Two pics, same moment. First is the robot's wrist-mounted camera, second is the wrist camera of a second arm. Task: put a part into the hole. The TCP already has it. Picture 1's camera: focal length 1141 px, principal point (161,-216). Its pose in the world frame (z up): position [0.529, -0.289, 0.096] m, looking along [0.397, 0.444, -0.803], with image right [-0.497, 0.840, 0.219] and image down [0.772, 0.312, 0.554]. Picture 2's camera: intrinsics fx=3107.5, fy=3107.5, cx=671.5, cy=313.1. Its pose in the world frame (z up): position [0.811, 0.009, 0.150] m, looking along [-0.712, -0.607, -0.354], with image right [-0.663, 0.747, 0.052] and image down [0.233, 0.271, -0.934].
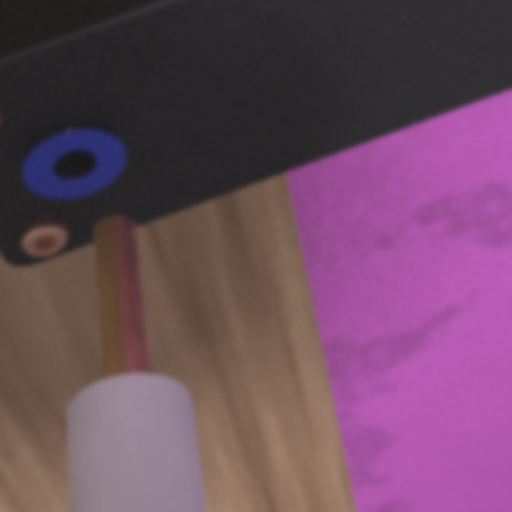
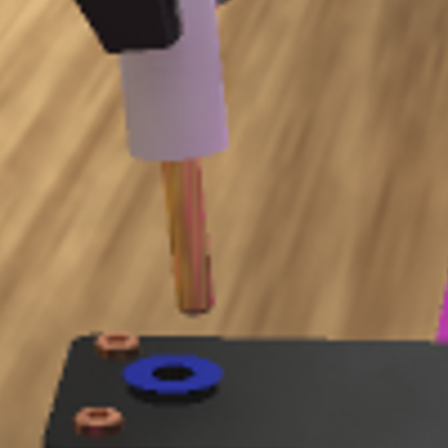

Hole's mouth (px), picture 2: (173,373)
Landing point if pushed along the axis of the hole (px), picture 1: (100,159)
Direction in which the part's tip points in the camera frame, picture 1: [-0.11, -0.54, 0.84]
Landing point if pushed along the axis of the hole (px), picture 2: (196,376)
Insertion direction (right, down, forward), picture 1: [-0.22, -0.55, 0.80]
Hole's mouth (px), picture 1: (74,164)
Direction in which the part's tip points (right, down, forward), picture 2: [0.05, 0.95, 0.30]
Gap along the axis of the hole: 7.5 mm
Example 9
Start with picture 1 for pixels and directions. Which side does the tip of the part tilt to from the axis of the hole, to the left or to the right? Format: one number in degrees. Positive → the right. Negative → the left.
6.4
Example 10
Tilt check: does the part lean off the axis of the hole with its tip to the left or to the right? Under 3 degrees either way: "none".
Right
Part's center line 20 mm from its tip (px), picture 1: (131,433)
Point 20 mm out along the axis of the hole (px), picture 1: (111,352)
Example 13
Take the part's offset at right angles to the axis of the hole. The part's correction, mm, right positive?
-2.6 mm
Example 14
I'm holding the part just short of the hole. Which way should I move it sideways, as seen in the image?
Left.
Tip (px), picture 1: (114,223)
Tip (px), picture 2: (196,311)
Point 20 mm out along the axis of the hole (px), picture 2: (172,198)
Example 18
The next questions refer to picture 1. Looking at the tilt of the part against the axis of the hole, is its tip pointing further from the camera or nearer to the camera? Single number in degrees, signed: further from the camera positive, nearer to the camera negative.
2.5
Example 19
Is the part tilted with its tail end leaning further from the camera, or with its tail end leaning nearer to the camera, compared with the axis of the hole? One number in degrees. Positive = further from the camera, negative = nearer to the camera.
-2.5
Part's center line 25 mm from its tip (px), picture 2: (172,83)
